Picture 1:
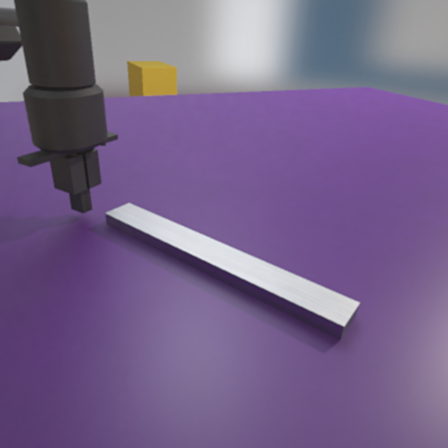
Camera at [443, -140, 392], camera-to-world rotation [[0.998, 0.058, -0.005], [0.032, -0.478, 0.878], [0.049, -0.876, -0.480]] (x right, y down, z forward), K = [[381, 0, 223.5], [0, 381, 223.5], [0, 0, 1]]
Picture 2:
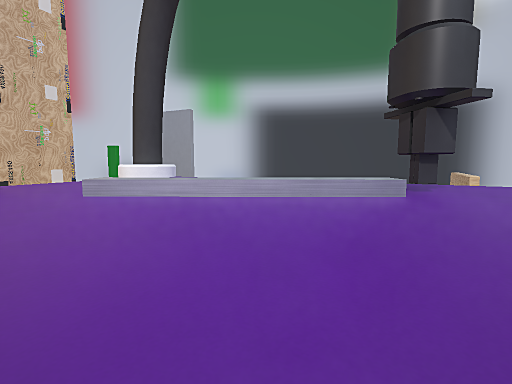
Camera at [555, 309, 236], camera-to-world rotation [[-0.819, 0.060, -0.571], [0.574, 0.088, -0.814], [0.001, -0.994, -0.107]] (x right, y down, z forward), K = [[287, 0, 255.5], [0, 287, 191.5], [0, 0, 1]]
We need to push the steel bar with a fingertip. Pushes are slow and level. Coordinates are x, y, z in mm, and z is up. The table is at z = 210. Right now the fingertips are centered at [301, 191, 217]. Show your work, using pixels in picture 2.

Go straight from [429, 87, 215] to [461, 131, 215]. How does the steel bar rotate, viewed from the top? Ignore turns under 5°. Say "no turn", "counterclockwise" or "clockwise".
Center of mass: [245, 186]
Path: [228, 184] to [219, 190]
Looking along the push, its line passes 17 mm right of the center of mass.
Pushing on the right turns it counterclockwise.
Answer: counterclockwise
